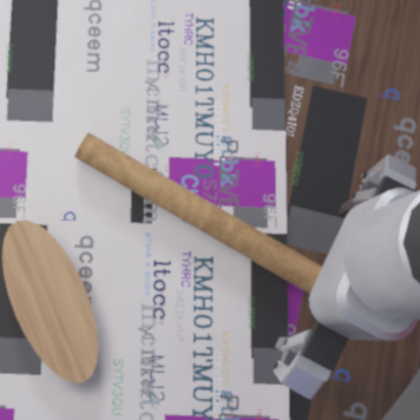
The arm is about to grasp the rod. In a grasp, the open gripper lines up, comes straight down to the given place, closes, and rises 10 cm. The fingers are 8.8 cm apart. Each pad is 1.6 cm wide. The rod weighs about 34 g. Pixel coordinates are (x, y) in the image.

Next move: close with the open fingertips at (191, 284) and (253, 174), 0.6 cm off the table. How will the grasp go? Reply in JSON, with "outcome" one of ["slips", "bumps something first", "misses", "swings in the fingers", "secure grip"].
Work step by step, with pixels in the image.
Way in: clear.
The fingers overlap it by 1.4 cm from their tips.
Width at the pads: 1.9 cm
Once gripped, the pads press on it head-on.
Weight: about 34 g
Center of mass: (199, 213), 1.9 cm horizontally from the middle of where it's gripped
The pads can hold that.
Answer: {"outcome": "secure grip"}
